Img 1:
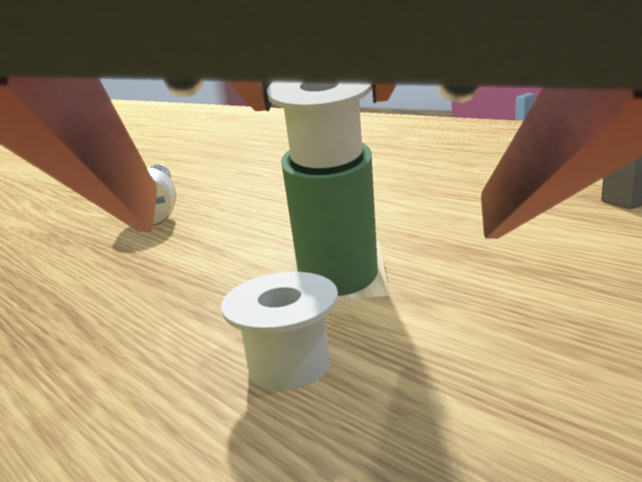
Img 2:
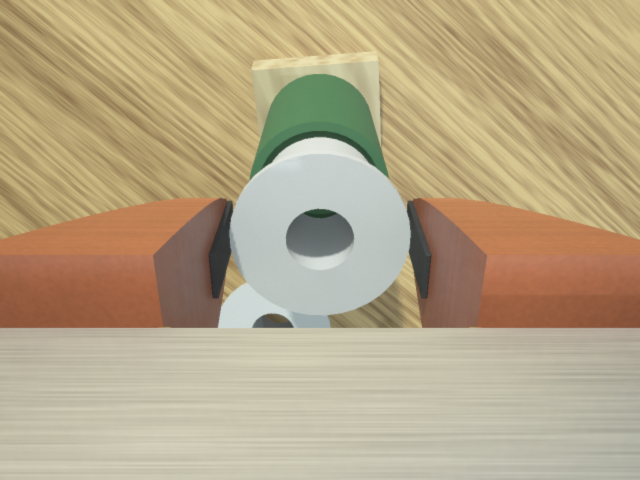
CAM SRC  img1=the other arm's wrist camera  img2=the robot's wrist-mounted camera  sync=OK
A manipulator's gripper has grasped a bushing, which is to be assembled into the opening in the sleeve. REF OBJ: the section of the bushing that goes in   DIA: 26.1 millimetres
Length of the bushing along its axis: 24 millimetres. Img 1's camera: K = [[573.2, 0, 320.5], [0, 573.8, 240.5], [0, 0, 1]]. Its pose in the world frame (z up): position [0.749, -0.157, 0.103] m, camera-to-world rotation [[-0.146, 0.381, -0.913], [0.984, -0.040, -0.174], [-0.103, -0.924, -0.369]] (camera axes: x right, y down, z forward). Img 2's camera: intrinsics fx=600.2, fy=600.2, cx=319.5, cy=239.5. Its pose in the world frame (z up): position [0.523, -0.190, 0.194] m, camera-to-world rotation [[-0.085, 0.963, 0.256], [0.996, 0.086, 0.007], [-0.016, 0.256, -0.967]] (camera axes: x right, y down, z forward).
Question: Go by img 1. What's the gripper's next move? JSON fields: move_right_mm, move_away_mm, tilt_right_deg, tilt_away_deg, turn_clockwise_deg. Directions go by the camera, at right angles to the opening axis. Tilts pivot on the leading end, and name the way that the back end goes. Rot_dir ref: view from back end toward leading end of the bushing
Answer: {"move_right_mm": -0.2, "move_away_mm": -0.4, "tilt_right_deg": 0, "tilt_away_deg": 0, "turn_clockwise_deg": 0}
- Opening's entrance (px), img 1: [326, 156]
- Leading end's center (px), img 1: [326, 151]
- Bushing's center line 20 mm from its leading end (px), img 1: [320, 97]
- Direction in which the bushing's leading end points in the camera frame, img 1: [0.10, 0.82, 0.56]
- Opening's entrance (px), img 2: [319, 190]
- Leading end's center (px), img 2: [320, 192]
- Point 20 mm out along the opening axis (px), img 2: [319, 227]
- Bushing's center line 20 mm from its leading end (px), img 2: [320, 230]
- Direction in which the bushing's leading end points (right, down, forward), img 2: [0.00, -0.45, 0.89]
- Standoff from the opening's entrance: 2.0 mm
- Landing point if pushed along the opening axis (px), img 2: [320, 188]
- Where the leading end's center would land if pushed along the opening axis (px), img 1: [326, 156]
